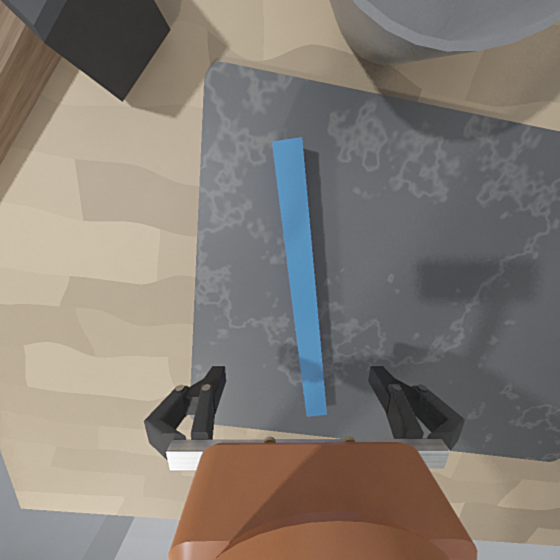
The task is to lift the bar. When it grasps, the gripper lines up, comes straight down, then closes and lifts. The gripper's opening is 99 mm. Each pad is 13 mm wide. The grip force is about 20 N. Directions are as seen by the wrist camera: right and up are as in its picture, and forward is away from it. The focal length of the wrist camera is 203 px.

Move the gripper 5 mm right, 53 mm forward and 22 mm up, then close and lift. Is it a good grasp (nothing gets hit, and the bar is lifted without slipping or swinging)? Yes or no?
Yes

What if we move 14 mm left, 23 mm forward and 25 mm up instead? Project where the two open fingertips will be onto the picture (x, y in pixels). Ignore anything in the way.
(215, 329) and (338, 330)

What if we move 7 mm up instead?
(225, 363) and (369, 363)

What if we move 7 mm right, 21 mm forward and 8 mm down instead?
(241, 371) and (366, 371)

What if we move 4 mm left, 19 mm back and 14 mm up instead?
(210, 364) and (376, 364)

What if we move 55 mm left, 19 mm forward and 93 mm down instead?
(161, 482) and (288, 482)

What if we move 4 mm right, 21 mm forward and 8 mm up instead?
(237, 351) and (361, 351)

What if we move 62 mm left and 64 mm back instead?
(15, 453) and (280, 452)

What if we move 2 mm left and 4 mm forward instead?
(224, 371) and (363, 371)
